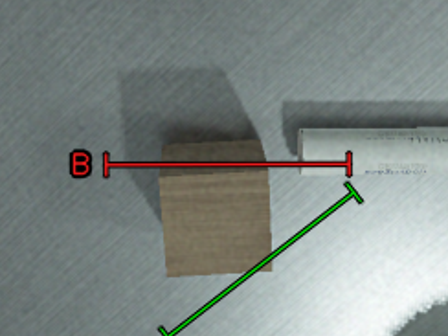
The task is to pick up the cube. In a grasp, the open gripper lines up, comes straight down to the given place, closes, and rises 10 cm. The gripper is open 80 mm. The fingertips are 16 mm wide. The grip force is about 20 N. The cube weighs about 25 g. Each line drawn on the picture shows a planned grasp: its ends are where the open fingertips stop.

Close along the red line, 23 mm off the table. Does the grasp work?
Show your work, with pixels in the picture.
Open fingertips: (106, 164) and (349, 164)
Way in: clear.
The fingers overlap it by 12 mm from their tips.
Width at the pads: 34 mm
Once gripped, the pads press on it head-on.
Weight: about 25 g
Center of mass: (215, 205), 15 mm horizontally from the middle of where it's gripped
The pads can hold that.
Answer: Yes.
